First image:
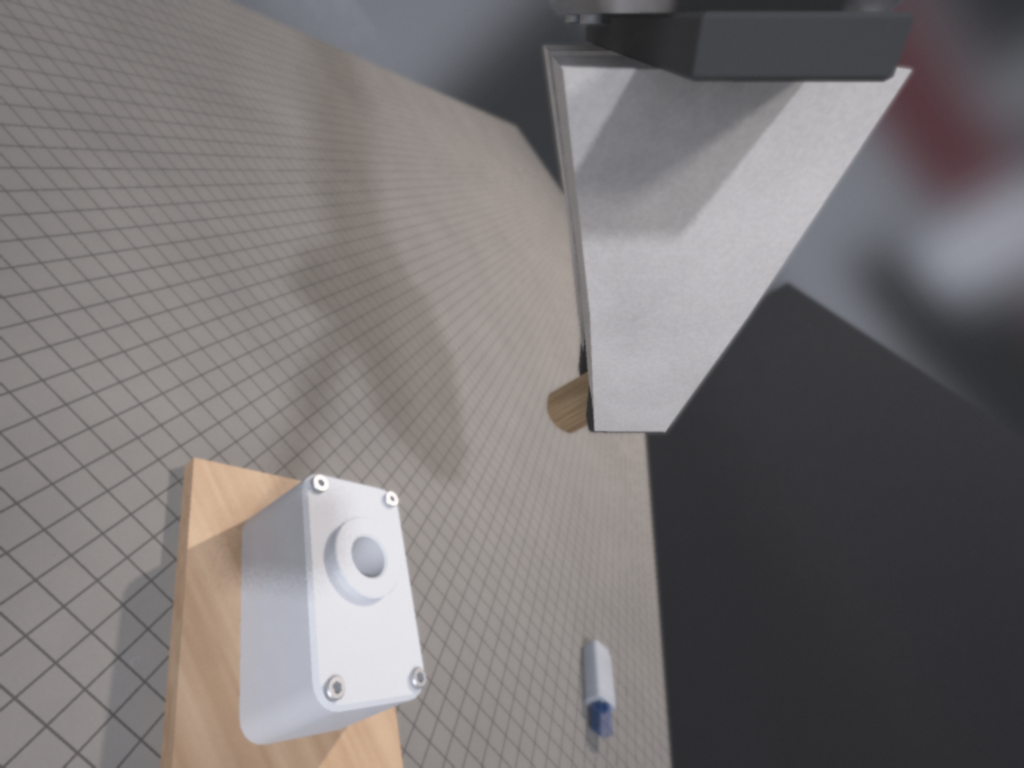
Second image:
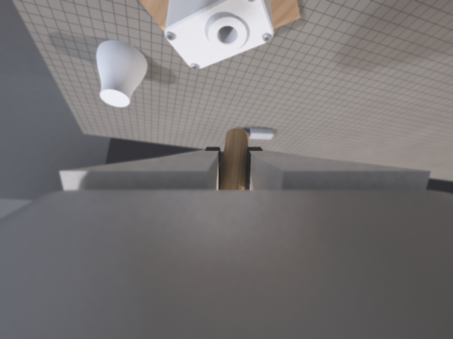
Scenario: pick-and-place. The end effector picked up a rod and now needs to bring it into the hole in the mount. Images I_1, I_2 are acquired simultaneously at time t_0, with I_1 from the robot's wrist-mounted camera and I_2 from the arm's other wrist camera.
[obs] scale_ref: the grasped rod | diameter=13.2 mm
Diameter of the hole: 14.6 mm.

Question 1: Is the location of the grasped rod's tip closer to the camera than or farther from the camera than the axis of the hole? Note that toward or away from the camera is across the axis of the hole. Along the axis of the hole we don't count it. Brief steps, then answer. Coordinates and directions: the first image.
The first image: tip at (556, 415), hole at (370, 555)
The second image: tip at (237, 132), hole at (227, 35)
Let g be the gap along the axis, d the offset away from the first image's camera, and s the offset downward in the first image
s ≈ -7.6 mm
In the first image it looks 62.0 mm out along the axis: 0.73 g + 0.68 d + 0.02 s = 62.0
In the second image it looks 5.9 mm across the axis (right is positive): 0.82 d - 0.58 s = 5.9
Solving: g = 83.4 mm, d = 1.8 mm
Answer: farther

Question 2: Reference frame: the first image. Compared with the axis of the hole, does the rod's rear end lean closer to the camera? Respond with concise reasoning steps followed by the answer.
If it were straight, the rod would be seen about 71° from end-on
It's seen about 65° from end-on
Its rear end leans 71 - 65 = 6° closer to the camera, so its tip points farther from the camera
Answer: yes
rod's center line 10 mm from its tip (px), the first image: (584, 400)
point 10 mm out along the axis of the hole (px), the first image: (390, 543)
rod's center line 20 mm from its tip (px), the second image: (234, 163)
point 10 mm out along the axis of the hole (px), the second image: (227, 46)
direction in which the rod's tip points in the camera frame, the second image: [0.11, -0.92, 0.38]
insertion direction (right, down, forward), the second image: [0.00, -0.93, 0.36]
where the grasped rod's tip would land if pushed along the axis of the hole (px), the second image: (235, 29)
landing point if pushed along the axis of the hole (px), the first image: (362, 534)

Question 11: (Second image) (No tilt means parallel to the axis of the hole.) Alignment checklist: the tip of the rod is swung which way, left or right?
right

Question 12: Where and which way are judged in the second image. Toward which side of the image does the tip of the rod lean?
Right
